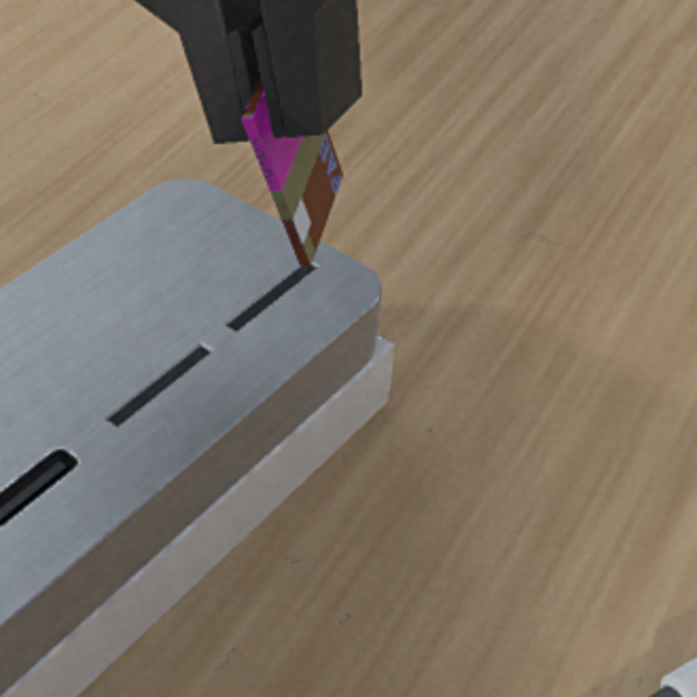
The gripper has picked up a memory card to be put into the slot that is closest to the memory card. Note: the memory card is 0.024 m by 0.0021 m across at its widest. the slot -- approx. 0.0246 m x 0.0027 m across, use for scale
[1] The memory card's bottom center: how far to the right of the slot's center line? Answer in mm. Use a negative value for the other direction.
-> 8.6
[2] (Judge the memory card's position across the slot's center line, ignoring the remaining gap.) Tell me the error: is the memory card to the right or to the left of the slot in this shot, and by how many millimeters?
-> To the right, 8.6 millimeters
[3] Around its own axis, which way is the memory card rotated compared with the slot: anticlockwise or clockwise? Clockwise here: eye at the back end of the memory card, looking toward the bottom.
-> anticlockwise
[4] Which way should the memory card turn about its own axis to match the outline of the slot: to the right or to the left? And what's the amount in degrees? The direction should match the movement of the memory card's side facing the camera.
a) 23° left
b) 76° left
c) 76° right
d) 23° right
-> a
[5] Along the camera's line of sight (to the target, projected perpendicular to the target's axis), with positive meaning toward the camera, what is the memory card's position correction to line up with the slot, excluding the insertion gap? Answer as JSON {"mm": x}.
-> {"mm": -3.2}
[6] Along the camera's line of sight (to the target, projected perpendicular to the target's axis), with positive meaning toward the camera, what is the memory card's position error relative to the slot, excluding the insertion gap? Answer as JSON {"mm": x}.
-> {"mm": 3.2}
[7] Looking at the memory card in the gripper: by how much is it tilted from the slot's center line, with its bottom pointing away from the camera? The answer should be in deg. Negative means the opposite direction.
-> 2
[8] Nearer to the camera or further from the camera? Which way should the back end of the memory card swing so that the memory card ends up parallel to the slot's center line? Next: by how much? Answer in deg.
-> further, 2°
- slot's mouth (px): (272, 294)
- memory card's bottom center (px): (322, 220)
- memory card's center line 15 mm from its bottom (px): (298, 154)
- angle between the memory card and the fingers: 20°
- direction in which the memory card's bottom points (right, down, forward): [0.32, 0.66, 0.68]
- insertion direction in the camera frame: [-0.01, 0.71, 0.71]
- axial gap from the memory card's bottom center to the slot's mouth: 21.0 mm
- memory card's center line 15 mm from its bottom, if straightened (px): (327, 150)
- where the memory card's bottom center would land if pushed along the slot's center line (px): (316, 307)
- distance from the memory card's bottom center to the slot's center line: 9.1 mm
